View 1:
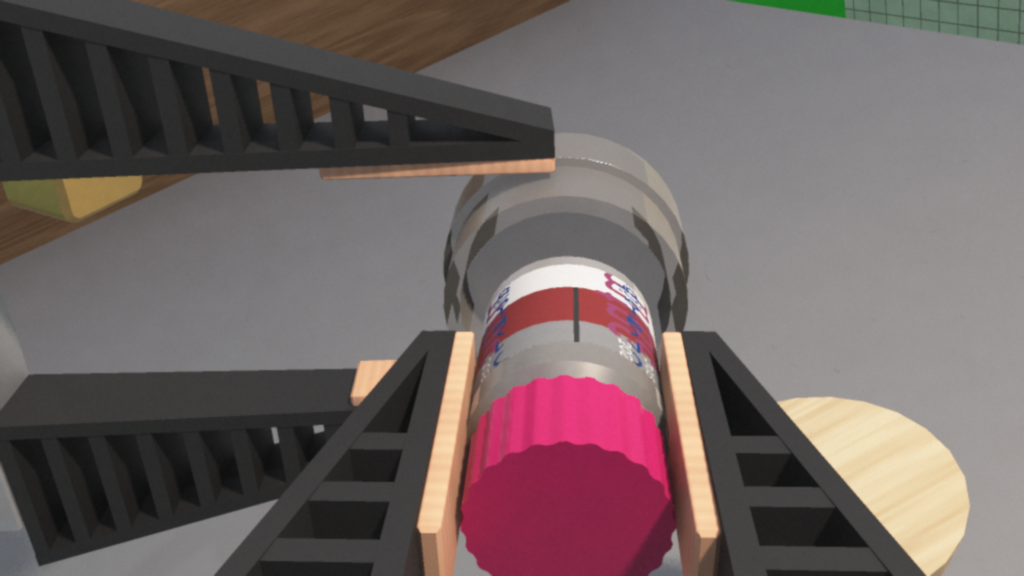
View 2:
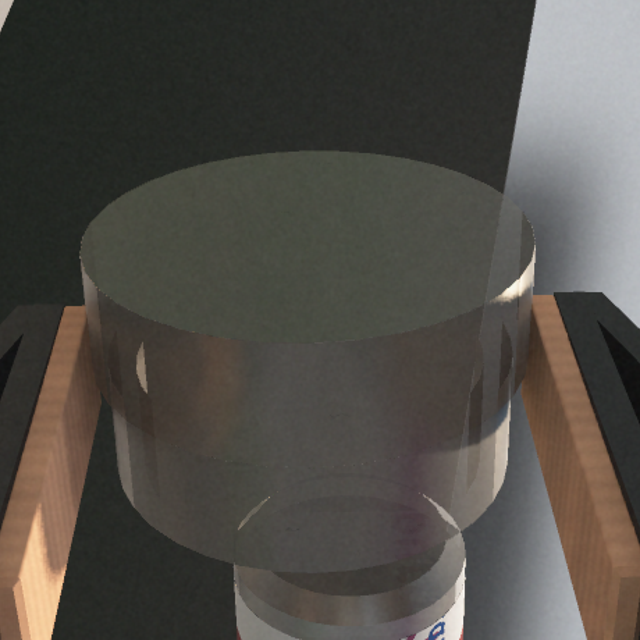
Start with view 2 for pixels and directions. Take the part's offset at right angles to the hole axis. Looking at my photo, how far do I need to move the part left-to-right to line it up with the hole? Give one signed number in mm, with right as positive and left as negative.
-3.7 mm

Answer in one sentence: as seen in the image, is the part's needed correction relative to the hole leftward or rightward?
Its needed correction is leftward.
